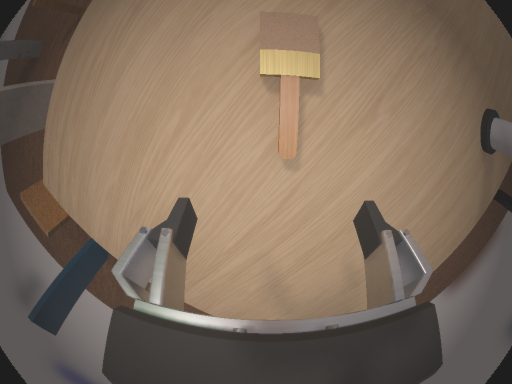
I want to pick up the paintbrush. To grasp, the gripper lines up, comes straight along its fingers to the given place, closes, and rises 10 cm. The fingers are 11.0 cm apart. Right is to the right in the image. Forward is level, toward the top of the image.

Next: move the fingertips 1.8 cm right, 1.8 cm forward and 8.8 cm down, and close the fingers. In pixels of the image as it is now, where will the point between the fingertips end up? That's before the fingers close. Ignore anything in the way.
(291, 150)

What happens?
It's held firmly, and lifts cleanly.

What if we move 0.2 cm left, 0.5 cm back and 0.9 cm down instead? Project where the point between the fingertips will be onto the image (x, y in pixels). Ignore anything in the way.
(275, 210)
